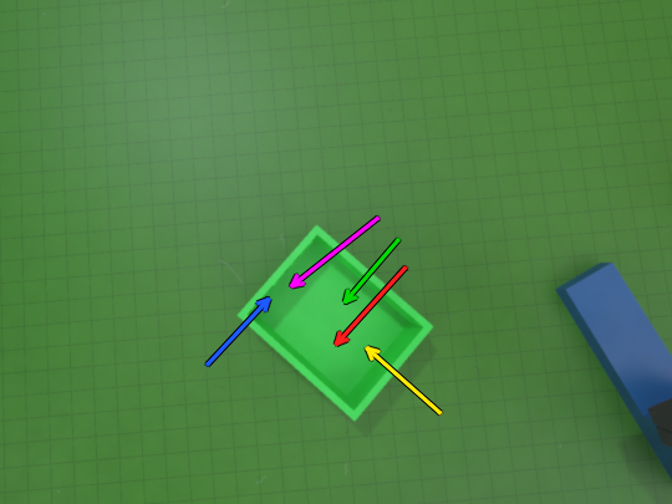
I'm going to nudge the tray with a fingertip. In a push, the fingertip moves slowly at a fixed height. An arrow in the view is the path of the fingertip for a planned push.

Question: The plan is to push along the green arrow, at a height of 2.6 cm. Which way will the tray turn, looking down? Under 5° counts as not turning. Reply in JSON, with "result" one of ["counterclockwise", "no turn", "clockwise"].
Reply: {"result": "no turn"}
